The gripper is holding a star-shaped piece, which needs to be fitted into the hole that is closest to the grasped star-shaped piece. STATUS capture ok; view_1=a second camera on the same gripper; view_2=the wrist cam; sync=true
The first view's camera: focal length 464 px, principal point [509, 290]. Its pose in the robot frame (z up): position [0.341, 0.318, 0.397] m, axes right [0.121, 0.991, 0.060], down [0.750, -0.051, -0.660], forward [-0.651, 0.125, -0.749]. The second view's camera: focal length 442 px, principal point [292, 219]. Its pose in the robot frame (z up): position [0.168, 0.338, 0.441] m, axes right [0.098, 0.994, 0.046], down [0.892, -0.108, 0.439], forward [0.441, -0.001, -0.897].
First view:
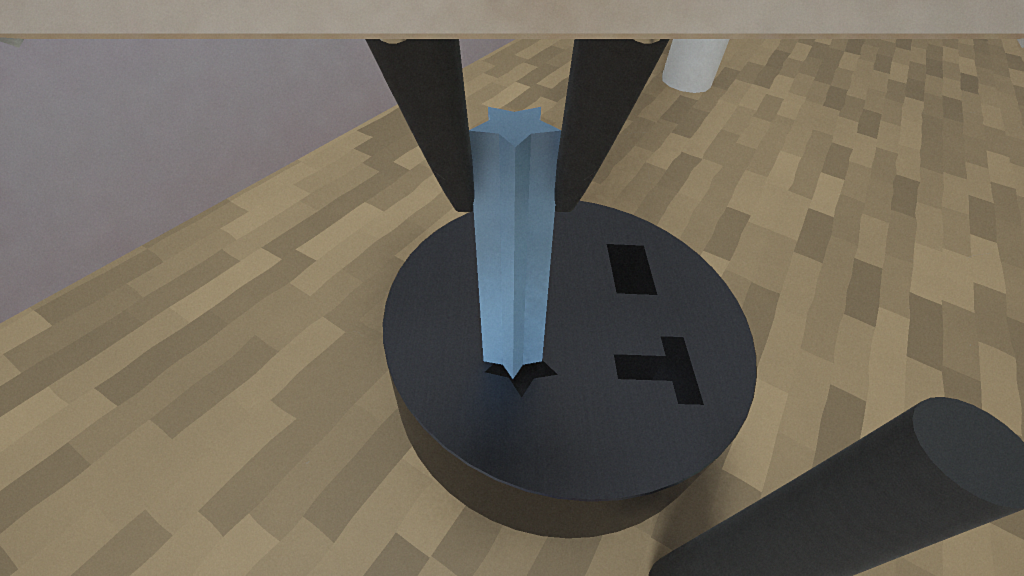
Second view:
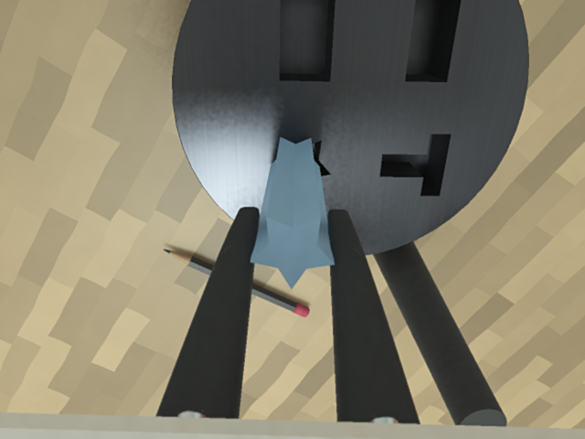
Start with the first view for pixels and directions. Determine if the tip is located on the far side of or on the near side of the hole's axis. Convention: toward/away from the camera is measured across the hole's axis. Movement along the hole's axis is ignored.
far side
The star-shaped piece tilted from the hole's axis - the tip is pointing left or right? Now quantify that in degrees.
right, 4°
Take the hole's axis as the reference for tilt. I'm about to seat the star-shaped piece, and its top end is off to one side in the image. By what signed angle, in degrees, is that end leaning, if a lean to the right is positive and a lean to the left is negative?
-4°
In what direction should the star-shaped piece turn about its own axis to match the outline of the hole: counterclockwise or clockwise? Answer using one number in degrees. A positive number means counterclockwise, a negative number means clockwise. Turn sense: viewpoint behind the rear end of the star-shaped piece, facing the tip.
0
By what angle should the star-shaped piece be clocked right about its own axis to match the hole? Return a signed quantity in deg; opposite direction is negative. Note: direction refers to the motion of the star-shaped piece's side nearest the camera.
0
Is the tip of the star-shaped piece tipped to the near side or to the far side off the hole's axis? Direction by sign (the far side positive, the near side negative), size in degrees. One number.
-3
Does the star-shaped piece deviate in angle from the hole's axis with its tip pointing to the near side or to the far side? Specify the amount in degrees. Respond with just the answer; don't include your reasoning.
near side, 3°
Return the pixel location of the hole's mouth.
[521, 363]
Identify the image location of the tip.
[512, 353]
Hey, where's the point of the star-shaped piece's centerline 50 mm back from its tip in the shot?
[513, 263]
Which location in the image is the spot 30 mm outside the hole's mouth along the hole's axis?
[527, 318]
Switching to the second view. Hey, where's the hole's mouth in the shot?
[301, 165]
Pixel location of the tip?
[295, 158]
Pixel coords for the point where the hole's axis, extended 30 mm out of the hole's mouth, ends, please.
[306, 187]
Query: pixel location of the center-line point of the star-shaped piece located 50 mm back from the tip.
[294, 192]
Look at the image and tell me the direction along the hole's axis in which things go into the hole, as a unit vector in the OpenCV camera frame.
[-0.05, -0.44, 0.90]
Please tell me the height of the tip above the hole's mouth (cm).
0.11 cm
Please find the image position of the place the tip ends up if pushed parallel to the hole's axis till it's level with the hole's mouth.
[295, 157]
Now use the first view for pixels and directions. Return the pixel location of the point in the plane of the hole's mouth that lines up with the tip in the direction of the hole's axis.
[512, 355]
